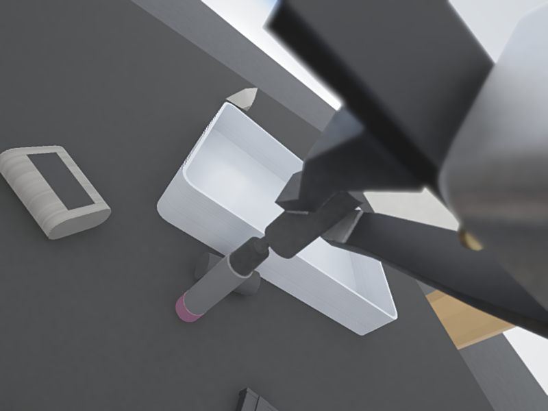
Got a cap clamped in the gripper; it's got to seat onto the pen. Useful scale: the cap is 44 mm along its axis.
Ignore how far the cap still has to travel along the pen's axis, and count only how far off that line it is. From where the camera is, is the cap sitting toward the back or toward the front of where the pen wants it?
front

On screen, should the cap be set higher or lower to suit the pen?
higher

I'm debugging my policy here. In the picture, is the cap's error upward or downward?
Downward

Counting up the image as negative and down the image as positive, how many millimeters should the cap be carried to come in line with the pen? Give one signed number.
-4.3 mm
